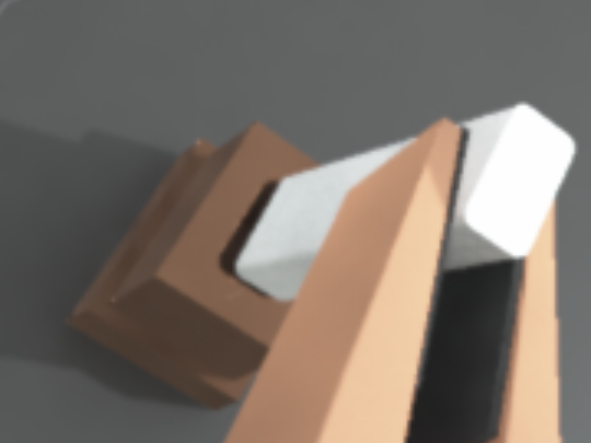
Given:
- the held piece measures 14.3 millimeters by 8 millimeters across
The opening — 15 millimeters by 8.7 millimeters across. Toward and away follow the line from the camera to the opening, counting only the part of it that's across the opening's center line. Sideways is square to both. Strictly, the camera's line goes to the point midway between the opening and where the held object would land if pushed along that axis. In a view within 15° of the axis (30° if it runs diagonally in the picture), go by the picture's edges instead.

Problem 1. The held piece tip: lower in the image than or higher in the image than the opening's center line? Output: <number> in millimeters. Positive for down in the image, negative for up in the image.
+1.1

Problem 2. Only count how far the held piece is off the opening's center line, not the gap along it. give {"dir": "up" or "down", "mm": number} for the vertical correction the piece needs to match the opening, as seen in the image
{"dir": "up", "mm": 1.1}

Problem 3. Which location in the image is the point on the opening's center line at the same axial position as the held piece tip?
x=314, y=211

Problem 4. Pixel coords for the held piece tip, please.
x=286, y=238

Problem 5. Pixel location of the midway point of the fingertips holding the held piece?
x=452, y=186

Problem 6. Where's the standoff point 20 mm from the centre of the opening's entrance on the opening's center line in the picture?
x=338, y=197

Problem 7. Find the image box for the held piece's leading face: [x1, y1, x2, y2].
[231, 173, 338, 304]

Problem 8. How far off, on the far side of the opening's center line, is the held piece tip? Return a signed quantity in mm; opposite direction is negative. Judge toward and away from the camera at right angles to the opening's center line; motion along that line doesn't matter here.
-5.2

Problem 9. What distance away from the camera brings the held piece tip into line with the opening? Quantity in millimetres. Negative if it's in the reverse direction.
+5.2

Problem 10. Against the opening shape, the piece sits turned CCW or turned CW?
CCW

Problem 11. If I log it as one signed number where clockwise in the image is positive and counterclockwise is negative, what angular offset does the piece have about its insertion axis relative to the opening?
-4°

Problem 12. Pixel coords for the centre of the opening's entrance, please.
x=271, y=237

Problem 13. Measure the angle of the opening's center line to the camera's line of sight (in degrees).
27°

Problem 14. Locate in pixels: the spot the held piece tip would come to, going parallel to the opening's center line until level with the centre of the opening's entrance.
x=243, y=263

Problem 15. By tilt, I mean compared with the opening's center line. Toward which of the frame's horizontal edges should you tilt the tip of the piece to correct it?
Toward the bottom edge

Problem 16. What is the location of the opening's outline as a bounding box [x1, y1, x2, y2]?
[214, 174, 324, 301]
